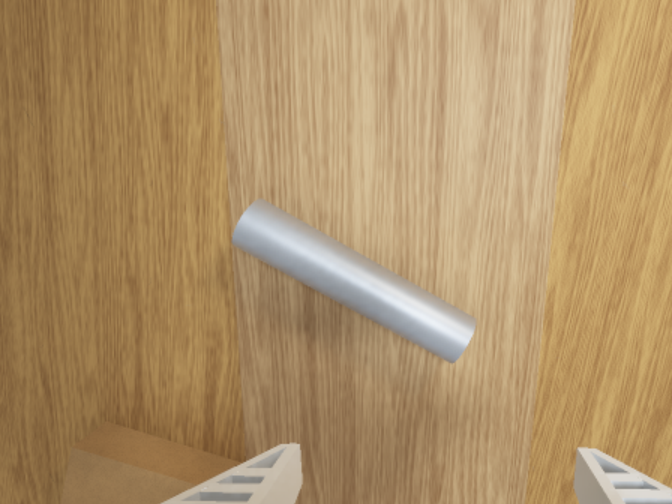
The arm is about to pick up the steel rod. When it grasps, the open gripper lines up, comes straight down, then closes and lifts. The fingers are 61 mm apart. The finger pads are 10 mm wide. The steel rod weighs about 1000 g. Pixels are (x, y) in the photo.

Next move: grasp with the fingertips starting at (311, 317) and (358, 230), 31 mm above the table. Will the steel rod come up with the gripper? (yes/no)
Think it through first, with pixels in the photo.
Way in: clear.
The fingers overlap it by 2 mm from their tips.
They meet a corner or a slope.
That's too steep for friction to hold.
Answer: no
